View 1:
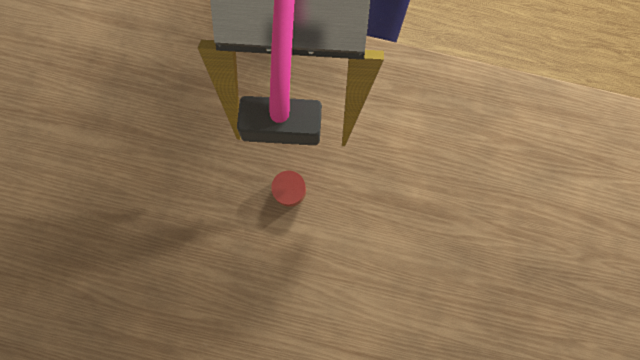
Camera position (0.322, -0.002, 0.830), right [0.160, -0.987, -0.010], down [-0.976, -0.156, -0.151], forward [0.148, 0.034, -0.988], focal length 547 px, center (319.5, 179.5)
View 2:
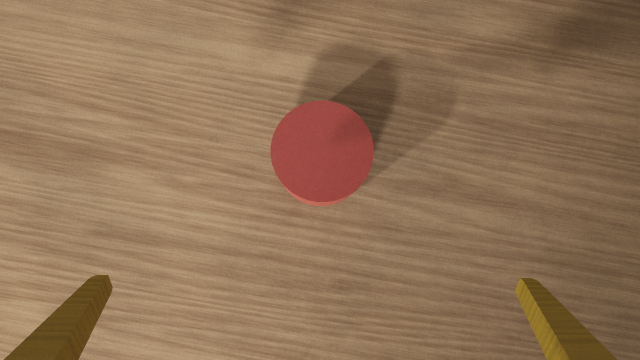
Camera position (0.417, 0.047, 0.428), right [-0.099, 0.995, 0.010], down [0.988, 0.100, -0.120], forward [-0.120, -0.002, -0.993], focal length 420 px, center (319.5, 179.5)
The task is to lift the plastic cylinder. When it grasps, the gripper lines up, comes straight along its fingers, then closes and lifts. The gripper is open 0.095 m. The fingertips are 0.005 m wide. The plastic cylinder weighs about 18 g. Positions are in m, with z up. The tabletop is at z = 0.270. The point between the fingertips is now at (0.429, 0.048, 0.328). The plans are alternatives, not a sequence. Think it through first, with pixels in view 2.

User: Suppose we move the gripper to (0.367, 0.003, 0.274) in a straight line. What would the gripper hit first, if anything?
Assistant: Path of the gripper's tip: (315, 282) to (212, 88)
Height above the table: 0.058 m to 0.004 m
After 0.070 m, a finger hits the plastic cylinder at (371, 142).
Answer: The plastic cylinder

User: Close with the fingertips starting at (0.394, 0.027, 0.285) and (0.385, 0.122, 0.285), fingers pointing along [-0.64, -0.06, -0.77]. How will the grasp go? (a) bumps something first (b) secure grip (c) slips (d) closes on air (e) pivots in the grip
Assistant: Open fingertips: (266, 158) and (539, 161)
Their height above the table: 0.015 m
Way in: clear.
The fingers overlap it by 0.012 m from their tips.
Width at the pads: 0.033 m
Once gripped, the pads press on it head-on.
Weight: about 18 g
Center of mass: (321, 156)
The pads can hold that.
Answer: b
